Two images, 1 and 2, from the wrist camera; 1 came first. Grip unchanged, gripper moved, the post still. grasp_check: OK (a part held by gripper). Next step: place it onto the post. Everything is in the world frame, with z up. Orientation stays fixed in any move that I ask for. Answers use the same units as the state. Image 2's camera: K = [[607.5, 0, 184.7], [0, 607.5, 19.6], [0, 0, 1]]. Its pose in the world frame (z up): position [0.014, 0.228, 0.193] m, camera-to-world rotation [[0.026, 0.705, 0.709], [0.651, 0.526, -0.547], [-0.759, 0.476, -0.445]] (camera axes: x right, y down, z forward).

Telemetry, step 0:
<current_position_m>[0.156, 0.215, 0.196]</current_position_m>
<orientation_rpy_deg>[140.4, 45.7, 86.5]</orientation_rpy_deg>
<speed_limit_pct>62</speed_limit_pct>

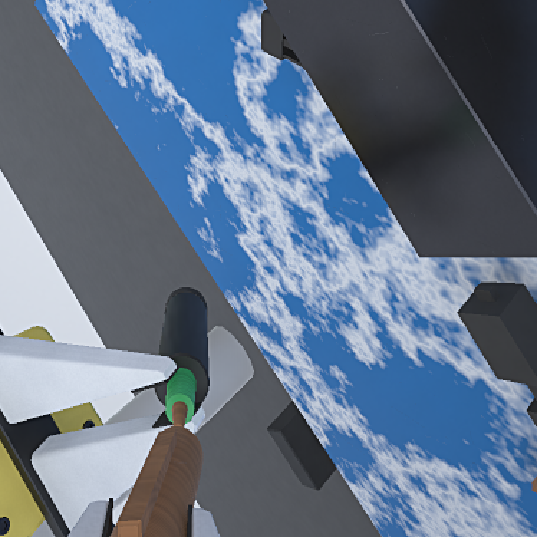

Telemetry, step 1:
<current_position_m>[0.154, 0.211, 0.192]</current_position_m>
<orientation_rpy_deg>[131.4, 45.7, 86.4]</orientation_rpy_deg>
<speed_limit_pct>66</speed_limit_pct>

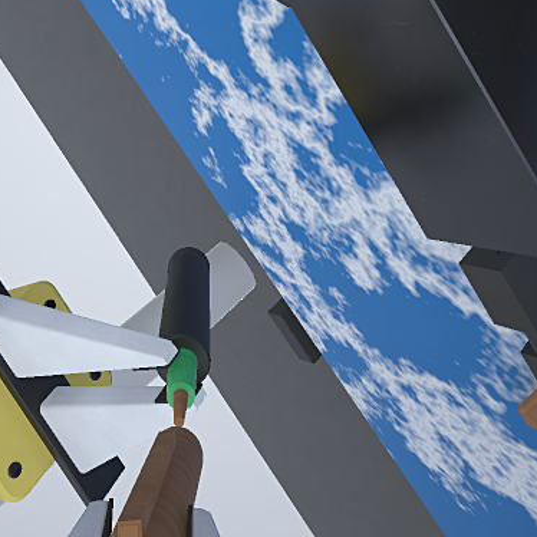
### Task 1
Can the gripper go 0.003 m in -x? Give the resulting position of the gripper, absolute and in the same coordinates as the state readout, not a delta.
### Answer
[0.151, 0.211, 0.192]

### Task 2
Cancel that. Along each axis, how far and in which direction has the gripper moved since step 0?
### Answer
[-0.002, -0.004, -0.004]
